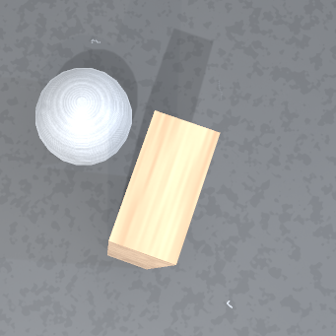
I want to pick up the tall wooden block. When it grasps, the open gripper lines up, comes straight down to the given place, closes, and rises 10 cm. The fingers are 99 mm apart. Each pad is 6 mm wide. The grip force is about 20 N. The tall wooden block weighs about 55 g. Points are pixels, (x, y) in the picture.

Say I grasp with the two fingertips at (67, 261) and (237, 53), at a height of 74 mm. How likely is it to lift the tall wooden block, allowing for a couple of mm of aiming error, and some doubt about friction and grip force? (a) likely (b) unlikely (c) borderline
b
